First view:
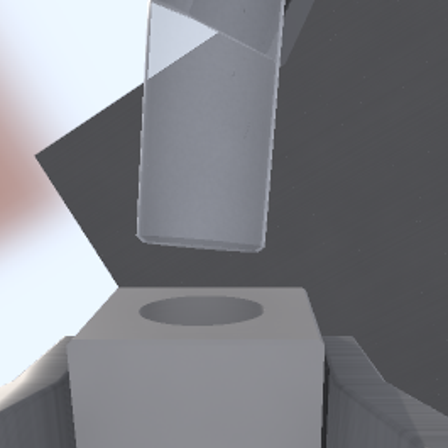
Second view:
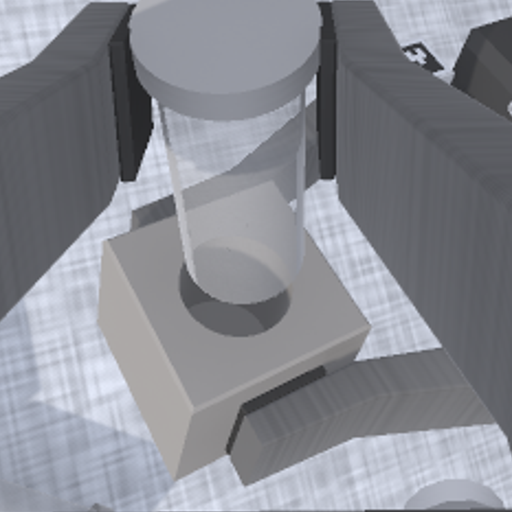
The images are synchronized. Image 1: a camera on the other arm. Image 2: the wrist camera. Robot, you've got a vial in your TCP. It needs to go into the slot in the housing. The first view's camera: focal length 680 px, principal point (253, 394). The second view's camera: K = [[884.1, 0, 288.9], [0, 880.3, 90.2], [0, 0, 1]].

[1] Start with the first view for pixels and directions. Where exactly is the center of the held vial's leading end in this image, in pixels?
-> (200, 247)
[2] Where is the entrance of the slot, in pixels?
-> (202, 309)
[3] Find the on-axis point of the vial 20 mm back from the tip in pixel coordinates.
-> (207, 136)
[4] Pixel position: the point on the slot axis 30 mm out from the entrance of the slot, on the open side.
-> (197, 146)
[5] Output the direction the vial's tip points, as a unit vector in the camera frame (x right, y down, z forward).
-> [-0.08, 0.98, 0.18]
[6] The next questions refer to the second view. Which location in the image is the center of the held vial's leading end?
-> (245, 253)
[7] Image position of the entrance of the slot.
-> (236, 284)
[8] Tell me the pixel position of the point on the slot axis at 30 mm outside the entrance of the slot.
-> (259, 202)
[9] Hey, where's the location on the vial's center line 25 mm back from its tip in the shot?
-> (238, 180)
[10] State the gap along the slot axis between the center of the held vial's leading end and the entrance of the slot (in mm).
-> 12
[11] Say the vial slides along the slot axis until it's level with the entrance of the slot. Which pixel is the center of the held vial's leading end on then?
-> (236, 284)
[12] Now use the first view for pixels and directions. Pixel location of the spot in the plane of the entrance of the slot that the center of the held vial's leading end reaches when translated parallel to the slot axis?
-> (202, 309)
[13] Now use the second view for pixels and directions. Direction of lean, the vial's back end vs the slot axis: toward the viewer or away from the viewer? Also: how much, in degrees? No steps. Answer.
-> 3.6° toward
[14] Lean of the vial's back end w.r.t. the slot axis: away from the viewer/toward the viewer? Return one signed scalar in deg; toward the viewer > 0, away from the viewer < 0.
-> 3.6
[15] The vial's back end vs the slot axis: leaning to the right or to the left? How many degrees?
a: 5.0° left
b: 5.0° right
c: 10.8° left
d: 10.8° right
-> c
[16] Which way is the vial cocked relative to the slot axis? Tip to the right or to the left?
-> right
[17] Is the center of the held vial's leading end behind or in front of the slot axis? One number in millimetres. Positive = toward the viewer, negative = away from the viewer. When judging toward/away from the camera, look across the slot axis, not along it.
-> 0
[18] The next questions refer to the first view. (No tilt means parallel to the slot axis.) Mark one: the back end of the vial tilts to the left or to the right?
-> right
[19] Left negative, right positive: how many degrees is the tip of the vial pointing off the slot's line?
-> -5.4°
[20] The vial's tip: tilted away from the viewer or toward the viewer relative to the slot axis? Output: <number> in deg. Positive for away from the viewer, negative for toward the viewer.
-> -10.0
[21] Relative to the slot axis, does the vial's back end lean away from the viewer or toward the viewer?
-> away
